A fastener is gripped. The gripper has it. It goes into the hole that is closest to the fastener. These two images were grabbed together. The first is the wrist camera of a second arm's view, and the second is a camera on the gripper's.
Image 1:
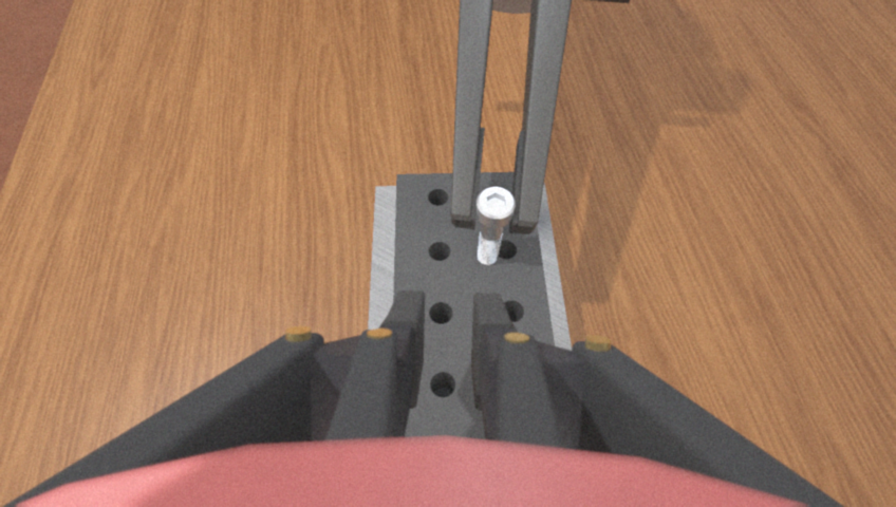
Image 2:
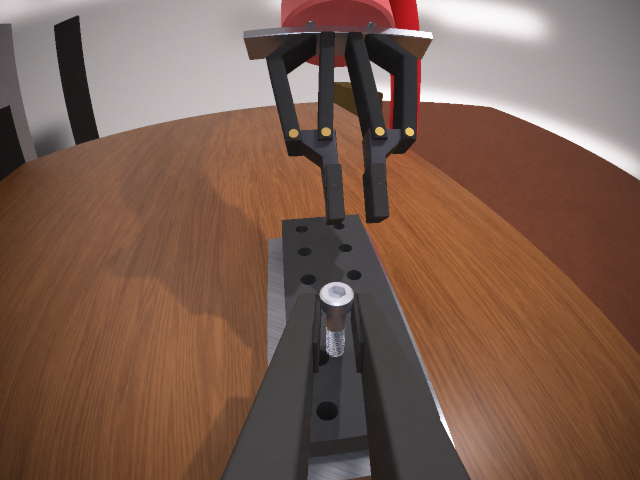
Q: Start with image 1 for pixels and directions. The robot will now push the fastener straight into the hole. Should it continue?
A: Not yet. Move the fastener 6.6 mm to the right and 4.5 mm away from the viewer. Then guide it straight in.
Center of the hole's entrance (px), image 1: (505, 249)
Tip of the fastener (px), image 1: (487, 256)
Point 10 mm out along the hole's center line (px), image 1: (508, 236)
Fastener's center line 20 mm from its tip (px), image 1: (491, 228)
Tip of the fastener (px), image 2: (335, 350)
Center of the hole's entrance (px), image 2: (319, 357)
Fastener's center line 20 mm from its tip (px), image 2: (336, 322)
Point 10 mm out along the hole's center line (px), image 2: (318, 345)
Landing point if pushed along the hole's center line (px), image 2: (335, 350)
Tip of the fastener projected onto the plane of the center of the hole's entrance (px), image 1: (487, 256)
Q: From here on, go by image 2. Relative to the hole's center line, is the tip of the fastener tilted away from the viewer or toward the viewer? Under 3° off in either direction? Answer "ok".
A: ok
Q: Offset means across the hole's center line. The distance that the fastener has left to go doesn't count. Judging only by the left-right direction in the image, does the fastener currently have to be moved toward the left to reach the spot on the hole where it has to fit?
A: Yes
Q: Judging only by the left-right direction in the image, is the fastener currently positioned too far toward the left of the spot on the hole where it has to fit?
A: No
